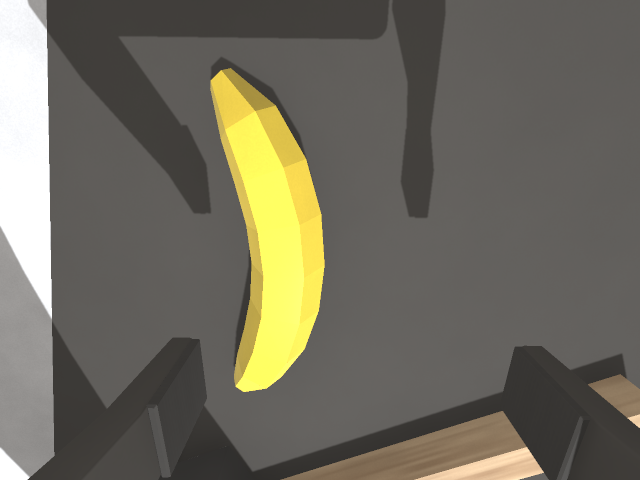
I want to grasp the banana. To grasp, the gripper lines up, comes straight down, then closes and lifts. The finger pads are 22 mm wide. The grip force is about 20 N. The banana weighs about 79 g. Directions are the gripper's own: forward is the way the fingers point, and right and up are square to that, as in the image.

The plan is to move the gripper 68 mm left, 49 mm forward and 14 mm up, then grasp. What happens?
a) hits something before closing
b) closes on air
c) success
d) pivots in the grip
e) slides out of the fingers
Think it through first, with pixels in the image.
Open fingertips: [93, 260] and [294, 264]
Their height above the table: 15 mm
Way in: a finger hits the banana at [295, 277].
Answer: a

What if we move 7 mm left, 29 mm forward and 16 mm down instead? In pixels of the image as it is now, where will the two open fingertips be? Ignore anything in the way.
[218, 349] and [437, 354]

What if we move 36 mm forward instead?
[238, 306] and [454, 311]

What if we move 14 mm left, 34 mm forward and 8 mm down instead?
[204, 324] and [419, 329]
